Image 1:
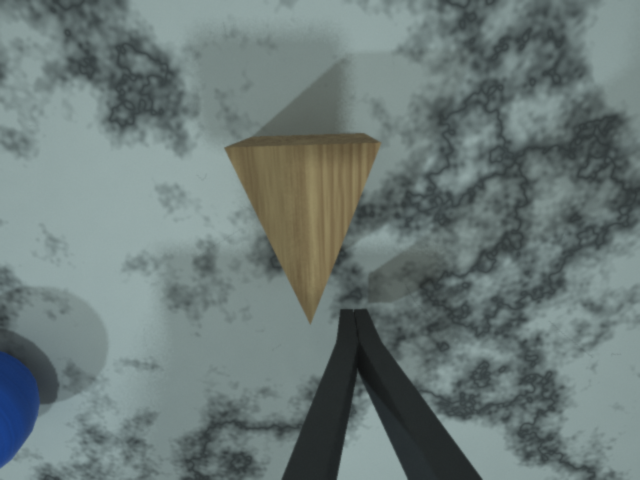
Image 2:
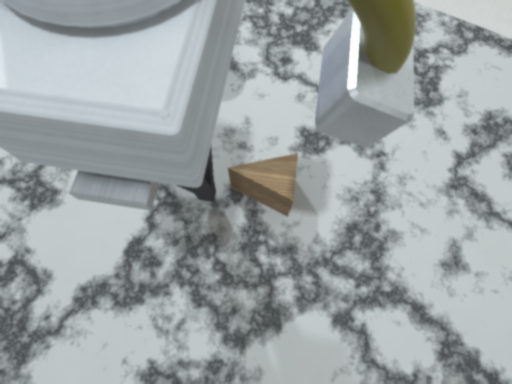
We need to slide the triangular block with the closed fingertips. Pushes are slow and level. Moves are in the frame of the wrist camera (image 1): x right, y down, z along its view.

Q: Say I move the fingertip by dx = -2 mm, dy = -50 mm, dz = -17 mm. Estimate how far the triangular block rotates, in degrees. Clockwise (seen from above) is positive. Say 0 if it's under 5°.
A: -9

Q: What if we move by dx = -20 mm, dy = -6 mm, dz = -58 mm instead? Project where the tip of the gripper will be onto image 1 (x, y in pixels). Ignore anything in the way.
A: (266, 362)
